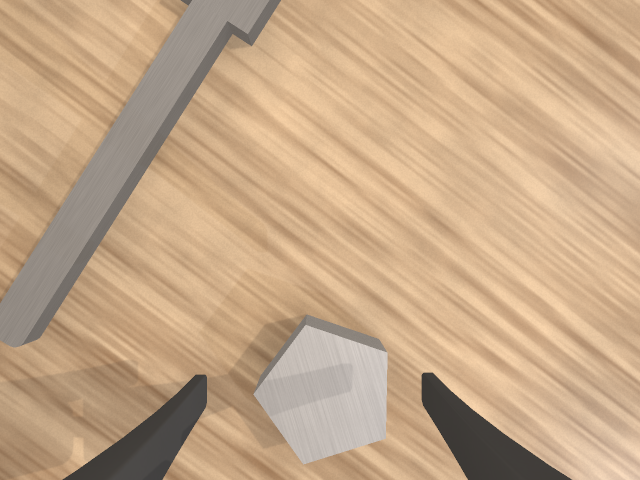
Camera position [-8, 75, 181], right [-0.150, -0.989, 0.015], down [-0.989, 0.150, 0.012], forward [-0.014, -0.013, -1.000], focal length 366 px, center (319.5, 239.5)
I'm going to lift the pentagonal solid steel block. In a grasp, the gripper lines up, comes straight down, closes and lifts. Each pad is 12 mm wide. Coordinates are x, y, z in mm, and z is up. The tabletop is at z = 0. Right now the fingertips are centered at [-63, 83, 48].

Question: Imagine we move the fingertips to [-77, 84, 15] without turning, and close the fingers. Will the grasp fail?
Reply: No.
